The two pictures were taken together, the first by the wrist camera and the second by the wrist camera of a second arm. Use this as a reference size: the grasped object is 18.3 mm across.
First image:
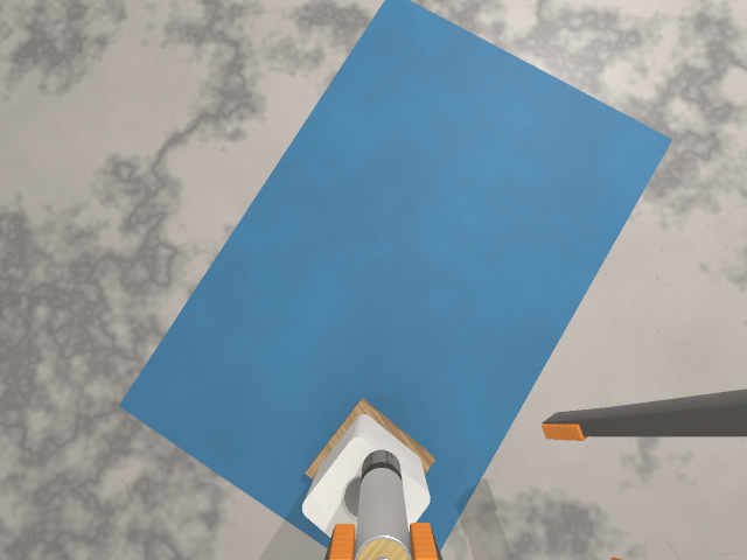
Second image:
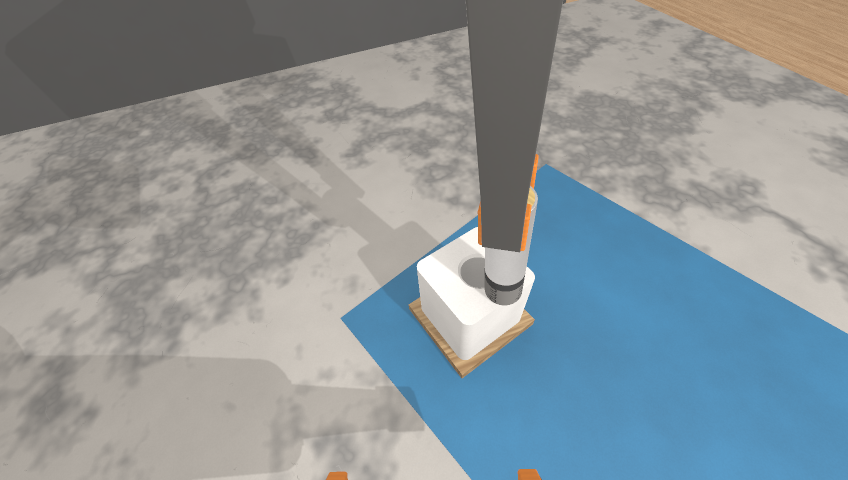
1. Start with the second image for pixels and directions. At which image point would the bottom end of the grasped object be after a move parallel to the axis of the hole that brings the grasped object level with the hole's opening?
x=503, y=290
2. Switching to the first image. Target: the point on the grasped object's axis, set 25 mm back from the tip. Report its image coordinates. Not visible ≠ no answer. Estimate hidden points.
x=381, y=497
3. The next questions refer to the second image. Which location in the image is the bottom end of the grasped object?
x=503, y=289
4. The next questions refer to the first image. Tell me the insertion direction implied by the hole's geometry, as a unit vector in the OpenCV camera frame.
[0.03, 0.11, 0.99]
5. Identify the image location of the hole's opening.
x=363, y=498
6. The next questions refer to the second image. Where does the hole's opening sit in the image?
x=478, y=270
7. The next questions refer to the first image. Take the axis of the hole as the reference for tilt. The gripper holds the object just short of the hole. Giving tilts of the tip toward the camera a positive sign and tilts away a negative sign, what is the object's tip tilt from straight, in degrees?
+4.1°
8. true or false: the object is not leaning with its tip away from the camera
true
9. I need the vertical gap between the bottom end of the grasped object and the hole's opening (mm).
0.8
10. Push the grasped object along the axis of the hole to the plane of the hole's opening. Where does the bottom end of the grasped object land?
x=381, y=468
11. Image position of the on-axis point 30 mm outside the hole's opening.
x=359, y=533
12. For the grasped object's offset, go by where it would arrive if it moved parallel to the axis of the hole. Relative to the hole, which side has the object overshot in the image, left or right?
Right
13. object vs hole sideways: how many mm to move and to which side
7.0 mm, left
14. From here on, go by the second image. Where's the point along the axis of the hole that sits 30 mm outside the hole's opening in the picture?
x=483, y=234
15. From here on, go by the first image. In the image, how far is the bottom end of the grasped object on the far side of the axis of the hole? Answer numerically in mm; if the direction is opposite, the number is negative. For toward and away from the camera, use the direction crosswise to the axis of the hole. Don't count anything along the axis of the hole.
-14.6
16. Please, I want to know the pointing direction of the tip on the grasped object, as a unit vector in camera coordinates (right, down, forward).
[0.01, 0.03, 1.00]
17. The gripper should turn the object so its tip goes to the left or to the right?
So the tip goes to the right.
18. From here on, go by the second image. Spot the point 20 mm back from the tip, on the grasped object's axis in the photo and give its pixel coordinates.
x=505, y=266
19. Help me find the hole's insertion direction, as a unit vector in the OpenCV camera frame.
[0.05, 0.62, 0.79]
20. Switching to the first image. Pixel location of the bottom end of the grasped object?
x=381, y=468
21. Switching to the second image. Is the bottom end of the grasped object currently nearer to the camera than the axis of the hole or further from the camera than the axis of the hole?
nearer
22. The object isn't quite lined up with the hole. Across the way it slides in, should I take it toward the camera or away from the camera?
away
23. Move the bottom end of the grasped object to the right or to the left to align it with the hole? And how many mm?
13.6 mm left
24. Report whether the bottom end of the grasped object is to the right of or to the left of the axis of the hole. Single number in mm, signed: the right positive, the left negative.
13.6
